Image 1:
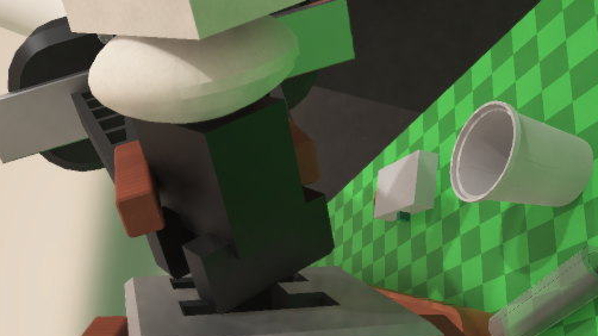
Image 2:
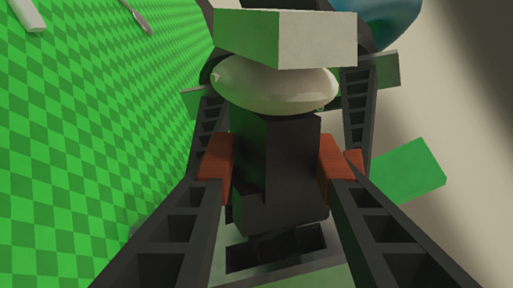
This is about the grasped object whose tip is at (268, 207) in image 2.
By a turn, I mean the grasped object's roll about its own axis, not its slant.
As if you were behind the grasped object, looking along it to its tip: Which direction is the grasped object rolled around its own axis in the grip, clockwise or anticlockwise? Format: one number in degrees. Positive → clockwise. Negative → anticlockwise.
-21
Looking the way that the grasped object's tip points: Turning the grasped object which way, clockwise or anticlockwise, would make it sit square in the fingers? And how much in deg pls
clockwise, 21°
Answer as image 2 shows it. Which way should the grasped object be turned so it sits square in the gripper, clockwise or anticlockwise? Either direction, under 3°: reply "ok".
clockwise
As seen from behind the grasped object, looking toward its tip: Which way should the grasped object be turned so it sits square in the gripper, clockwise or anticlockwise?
clockwise
